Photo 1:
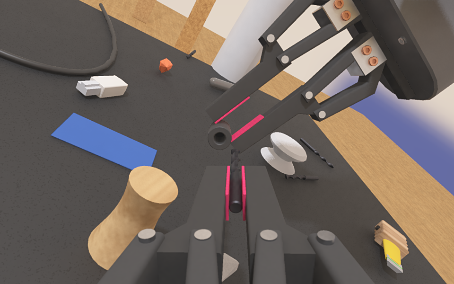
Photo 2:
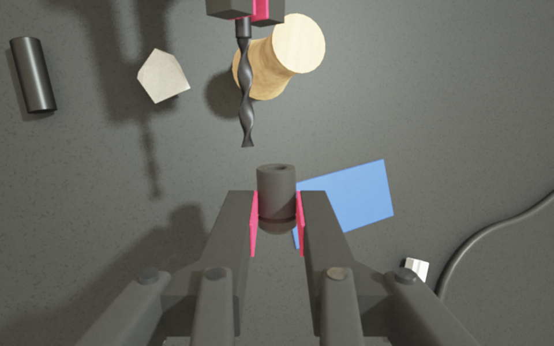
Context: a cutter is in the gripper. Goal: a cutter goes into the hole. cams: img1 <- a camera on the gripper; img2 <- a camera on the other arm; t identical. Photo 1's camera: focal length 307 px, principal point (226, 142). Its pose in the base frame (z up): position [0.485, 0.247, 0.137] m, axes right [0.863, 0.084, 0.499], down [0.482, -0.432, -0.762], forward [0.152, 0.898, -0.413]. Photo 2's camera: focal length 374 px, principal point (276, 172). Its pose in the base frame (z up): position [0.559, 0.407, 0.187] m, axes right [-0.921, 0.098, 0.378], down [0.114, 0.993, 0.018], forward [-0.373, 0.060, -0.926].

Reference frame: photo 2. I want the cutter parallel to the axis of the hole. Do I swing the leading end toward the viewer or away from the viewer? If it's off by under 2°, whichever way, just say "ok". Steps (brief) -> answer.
If it were straight, the cutter would be seen about 80° from end-on
It's seen about 83° from end-on
Its tail end leans 83 - 80 = 3° away from the viewer, so its leading end points toward the viewer
Answer: away
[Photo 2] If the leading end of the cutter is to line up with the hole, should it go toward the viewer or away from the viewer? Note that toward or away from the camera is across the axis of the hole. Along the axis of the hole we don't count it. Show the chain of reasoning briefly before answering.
Photo 2: leading end at (247, 146), hole at (276, 167)
Photo 1: leading end at (235, 150), hole at (219, 138)
Let g be the gap along the axis, d the offset away from photo 2's camera, and s the offset to the right in photo 2
s ≈ -9.9 mm
In photo 2 it looks 7.5 mm out along the axis: 0.97 g + 0.23 d + 0.01 s = 7.5
In photo 1 it looks 9.5 mm across the axis (right is positive): -0.75 d - 0.66 s = 9.5
Solving: g = 8.8 mm, d = -4.0 mm
Answer: away
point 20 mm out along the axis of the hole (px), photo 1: (219, 148)
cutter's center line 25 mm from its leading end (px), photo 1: (235, 167)
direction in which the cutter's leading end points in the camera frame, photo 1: [0.03, -0.30, 0.95]
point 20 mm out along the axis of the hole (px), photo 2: (274, 112)
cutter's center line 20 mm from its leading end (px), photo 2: (245, 87)
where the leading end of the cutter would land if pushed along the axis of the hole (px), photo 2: (248, 171)
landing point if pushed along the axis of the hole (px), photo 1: (235, 146)
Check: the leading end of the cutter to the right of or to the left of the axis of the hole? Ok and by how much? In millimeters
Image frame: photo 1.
9.0 mm right
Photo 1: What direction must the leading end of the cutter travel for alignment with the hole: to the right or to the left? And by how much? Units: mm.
9.0 mm left
